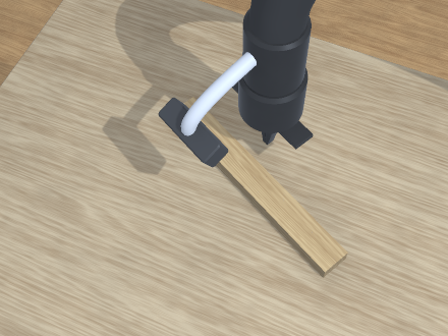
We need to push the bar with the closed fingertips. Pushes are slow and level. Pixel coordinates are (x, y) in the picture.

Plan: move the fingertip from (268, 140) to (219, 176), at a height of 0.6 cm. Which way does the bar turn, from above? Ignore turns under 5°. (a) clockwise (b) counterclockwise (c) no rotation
b
